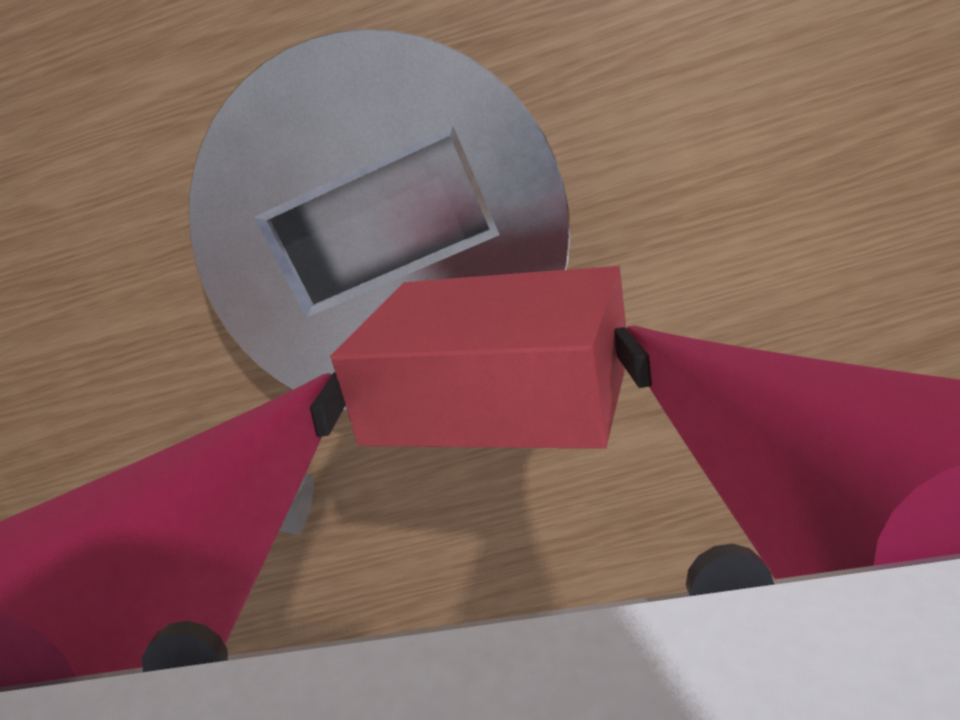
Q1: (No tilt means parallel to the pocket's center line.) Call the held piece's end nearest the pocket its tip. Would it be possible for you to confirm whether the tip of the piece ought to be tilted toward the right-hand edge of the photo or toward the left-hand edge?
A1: It ought to be tilted toward the left-hand edge.

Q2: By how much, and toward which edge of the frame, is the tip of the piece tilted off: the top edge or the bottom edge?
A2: 10° toward the top edge

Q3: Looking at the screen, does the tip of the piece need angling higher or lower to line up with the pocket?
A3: Lower

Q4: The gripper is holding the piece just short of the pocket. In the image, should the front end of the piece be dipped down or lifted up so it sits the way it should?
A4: down

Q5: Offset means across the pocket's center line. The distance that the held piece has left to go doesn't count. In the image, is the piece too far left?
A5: No

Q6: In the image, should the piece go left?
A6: Yes

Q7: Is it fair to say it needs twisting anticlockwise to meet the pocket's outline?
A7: Yes

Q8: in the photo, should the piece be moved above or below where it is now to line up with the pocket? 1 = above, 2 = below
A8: 1

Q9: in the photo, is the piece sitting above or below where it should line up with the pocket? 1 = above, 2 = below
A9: 2
